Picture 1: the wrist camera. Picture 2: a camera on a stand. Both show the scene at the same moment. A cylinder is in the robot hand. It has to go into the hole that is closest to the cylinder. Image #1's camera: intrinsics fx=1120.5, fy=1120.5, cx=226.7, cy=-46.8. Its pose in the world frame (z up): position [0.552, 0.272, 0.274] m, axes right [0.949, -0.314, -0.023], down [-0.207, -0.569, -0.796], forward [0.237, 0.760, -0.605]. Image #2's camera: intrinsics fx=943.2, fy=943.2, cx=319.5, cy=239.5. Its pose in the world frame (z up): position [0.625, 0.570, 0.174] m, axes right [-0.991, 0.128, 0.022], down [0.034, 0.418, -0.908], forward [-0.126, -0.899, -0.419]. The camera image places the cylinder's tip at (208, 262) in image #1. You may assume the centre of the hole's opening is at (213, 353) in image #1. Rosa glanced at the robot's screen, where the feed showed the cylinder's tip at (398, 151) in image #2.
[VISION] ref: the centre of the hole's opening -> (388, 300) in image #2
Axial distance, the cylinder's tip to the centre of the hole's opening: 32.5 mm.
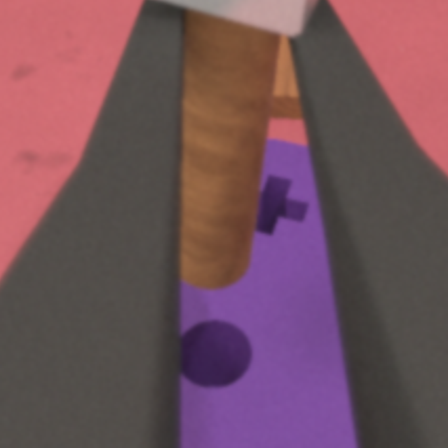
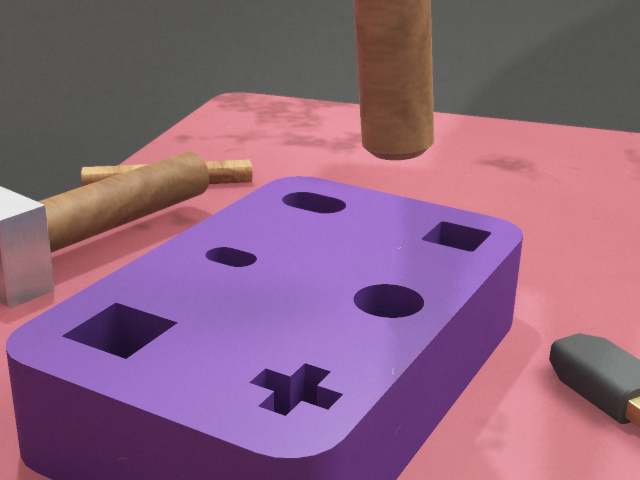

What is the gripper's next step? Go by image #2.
Tilt the cylinder's top 6° right, pivoting on its tip. Move the cylinder 3 mm to the near side. Then push it straight in.
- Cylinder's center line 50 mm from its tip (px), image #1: (230, 50)
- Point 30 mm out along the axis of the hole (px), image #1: (208, 256)
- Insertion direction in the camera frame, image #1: [0.02, 0.80, 0.61]
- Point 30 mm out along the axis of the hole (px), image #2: (396, 168)
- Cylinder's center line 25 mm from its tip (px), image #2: (393, 27)
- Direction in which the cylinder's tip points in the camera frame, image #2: [0.07, 0.91, 0.41]
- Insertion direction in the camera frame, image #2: [-0.02, 0.91, 0.42]
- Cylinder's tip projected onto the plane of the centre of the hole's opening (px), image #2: (389, 293)
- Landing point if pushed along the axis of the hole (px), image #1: (214, 367)
